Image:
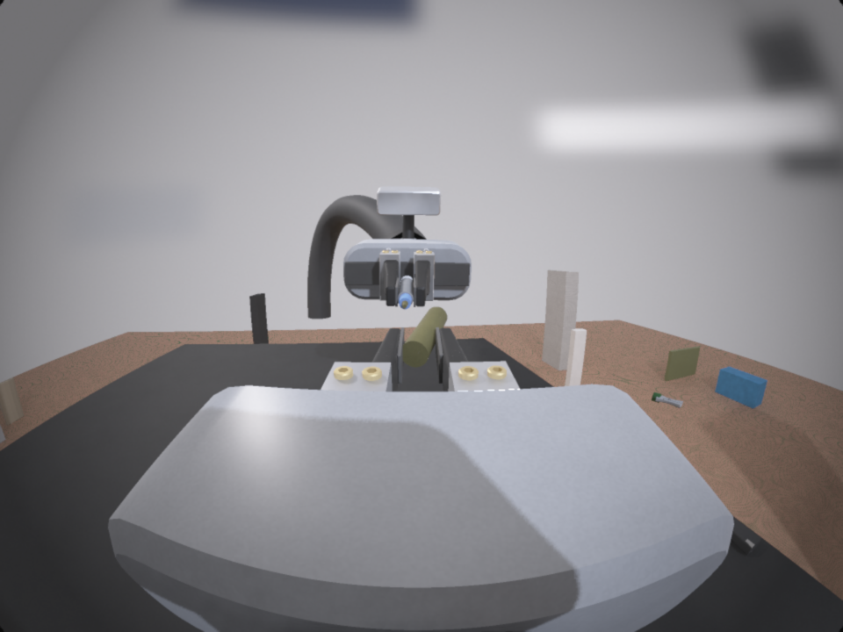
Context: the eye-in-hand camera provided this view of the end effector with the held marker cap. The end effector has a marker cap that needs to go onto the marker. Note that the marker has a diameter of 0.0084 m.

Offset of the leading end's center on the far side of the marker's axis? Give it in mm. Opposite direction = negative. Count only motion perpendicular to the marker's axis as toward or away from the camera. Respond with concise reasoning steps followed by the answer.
Leading end at (436, 316), marker at (404, 306)
Gap along the axis ≈ 4.4 mm
Pushed straight on, it lands at (436, 314)
Its miss has a component of 10.1 px away from the camera
Scale that way ≈ 1.57 px/mm
Offset = 10.1 / 1.57 = 6.4 mm
=> 6.4

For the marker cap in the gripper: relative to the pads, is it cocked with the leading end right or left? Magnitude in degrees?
13° right

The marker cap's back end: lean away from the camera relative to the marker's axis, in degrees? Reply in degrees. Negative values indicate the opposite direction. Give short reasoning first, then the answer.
Leading end at (436, 316)
50 mm back along its center line: (417, 348)
If it were straight, that would be at (444, 350)
The difference has a component of 2.6 px toward the camera
At about 1.99 px/mm, that's 2.6 / 1.99 = 1.3 mm
Its back end leans asin(1.3 / 50) = 1° that way, so its leading end points away from the camera
=> -1

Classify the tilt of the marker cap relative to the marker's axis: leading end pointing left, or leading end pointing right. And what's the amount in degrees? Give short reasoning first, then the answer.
Leading end at (436, 316)
50 mm back along its center line: (417, 348)
If it were straight, that would be at (444, 350)
The difference has a component of 26.7 px left
At about 2.18 px/mm, that's 26.7 / 2.18 = 12.2 mm
Its back end leans asin(12.2 / 50) = 14° that way, so its leading end points right
=> 14° right
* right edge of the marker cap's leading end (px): (447, 316)
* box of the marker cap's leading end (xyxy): [426, 306, 447, 326]
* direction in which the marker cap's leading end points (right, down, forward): [0.22, -0.29, 0.93]
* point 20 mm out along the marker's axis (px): (403, 316)
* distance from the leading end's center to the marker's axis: 20.1 mm
